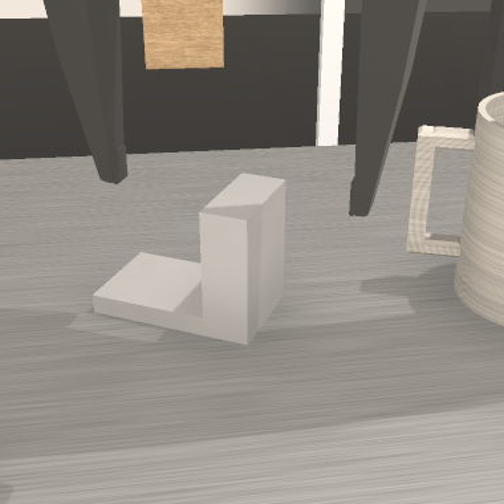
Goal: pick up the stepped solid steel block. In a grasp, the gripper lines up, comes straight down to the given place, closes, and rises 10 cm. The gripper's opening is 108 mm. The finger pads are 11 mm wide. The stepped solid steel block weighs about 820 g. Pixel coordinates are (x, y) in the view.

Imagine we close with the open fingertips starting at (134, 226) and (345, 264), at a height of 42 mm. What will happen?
It's held firmly, and lifts cleanly.
